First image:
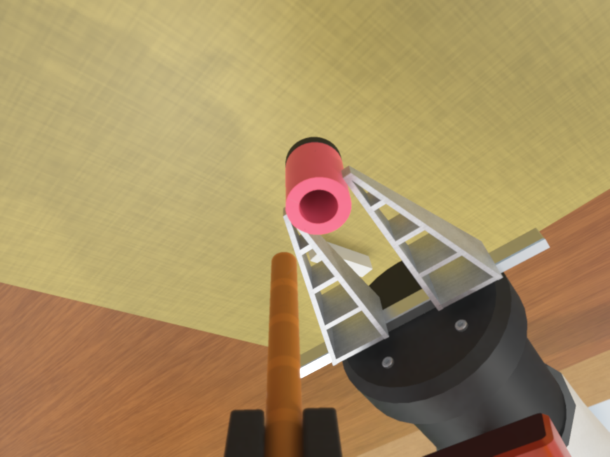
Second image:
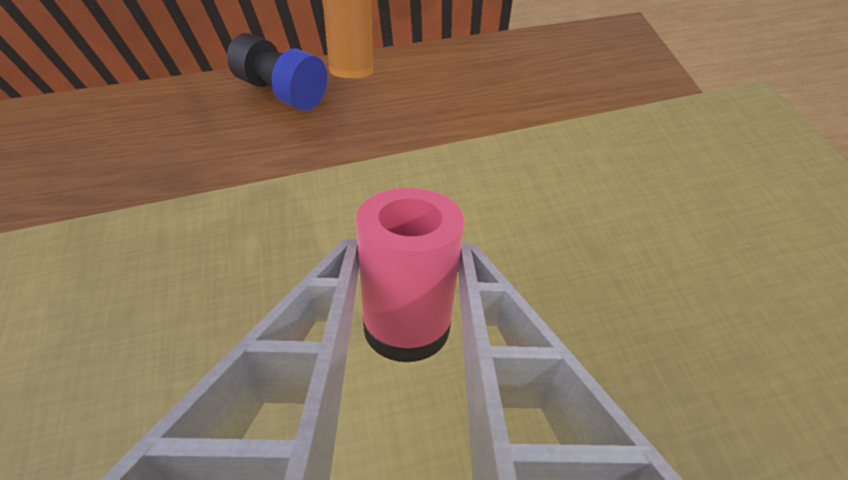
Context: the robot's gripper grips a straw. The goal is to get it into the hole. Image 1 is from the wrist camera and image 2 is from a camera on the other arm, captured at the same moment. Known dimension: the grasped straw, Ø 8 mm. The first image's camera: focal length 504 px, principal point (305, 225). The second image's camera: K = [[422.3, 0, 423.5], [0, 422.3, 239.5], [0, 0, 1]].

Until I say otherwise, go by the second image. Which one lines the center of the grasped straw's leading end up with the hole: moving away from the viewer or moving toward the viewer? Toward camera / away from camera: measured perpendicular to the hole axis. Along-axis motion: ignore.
Toward
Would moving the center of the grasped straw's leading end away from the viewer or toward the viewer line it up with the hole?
Toward
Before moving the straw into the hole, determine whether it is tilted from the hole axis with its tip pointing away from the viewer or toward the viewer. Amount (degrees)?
0 degrees
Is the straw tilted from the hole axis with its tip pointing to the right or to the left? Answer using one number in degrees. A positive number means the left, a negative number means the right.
0
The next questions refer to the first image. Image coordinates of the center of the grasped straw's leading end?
(284, 262)
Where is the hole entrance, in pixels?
(318, 206)
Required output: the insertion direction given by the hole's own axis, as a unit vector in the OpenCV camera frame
[-0.04, -0.53, 0.85]
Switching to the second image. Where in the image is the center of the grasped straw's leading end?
(351, 70)
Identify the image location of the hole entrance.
(410, 216)
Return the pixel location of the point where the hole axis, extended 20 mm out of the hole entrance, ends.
(413, 131)
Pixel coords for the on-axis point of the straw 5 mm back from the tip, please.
(349, 41)
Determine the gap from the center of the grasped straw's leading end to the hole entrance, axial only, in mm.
29.1 mm
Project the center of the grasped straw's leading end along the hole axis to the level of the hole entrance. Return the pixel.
(359, 202)
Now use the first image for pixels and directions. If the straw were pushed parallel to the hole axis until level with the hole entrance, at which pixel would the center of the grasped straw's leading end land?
(284, 214)
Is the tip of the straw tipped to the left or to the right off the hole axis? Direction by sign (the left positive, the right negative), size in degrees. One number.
0
